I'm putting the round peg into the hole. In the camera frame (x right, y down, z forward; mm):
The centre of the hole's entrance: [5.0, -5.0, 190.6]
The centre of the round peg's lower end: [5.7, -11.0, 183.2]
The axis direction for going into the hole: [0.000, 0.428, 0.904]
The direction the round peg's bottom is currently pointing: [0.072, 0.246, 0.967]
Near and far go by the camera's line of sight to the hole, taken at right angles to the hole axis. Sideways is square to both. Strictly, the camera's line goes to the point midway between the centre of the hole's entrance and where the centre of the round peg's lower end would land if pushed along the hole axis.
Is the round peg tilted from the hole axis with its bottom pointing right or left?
Right
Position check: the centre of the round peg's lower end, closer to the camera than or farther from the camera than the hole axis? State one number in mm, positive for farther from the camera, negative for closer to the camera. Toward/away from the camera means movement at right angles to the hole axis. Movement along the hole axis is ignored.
2.3
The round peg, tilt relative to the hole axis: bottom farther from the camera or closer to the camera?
Farther
